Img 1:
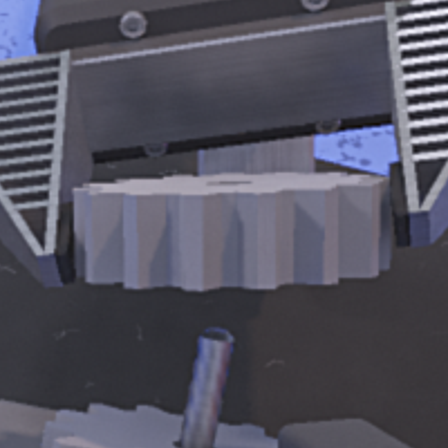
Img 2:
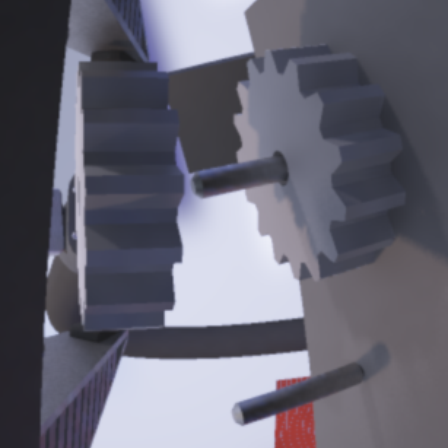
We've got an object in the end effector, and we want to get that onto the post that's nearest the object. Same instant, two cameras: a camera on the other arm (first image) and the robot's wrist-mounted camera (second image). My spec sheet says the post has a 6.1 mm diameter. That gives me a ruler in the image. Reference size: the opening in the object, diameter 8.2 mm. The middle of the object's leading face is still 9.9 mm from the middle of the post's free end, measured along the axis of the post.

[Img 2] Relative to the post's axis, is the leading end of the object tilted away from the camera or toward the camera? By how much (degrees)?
away, 1°

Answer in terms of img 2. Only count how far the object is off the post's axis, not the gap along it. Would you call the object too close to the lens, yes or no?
Yes

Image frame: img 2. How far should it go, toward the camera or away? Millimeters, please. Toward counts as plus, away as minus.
-4.7 mm

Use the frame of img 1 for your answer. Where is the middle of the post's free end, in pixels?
(218, 330)

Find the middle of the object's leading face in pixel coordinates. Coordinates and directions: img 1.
(229, 269)

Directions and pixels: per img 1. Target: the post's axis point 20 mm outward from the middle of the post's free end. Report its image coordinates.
(240, 215)

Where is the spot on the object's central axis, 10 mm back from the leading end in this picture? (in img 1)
(229, 212)

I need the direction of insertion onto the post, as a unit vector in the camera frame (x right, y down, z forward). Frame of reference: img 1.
[-0.14, 0.95, 0.26]

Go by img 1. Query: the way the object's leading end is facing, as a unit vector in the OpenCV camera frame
[0.04, 0.98, 0.21]

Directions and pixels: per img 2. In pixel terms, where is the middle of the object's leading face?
(152, 195)

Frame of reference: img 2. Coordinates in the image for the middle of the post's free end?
(192, 186)

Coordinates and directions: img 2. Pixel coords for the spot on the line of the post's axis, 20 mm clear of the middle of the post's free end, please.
(102, 206)

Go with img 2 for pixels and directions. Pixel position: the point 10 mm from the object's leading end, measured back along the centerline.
(103, 196)

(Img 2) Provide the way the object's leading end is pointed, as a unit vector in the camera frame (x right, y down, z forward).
[0.99, -0.02, 0.12]

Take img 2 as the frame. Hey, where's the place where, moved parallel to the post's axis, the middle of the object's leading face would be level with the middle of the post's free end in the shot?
(198, 185)

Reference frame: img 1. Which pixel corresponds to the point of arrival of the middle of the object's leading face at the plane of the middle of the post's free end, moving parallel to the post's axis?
(219, 325)
